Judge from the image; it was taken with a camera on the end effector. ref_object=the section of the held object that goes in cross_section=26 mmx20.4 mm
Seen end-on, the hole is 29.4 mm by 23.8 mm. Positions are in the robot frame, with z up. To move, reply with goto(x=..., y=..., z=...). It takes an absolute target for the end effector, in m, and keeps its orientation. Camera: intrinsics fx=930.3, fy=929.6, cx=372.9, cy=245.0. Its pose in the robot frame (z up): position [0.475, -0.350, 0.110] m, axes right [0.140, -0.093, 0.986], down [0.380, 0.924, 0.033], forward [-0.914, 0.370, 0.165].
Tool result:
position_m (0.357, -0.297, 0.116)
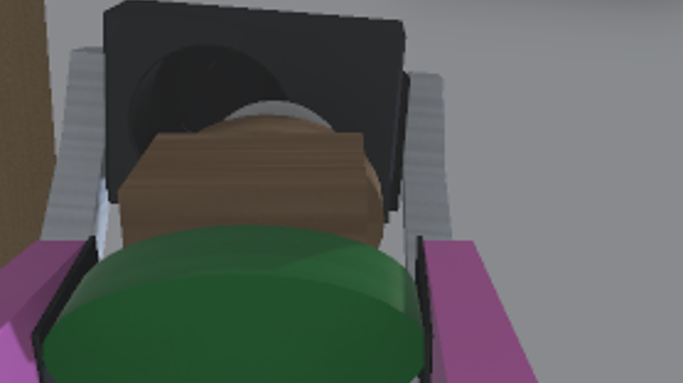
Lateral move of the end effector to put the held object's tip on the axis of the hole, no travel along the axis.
goto(x=0.355, y=-0.303, z=0.104)
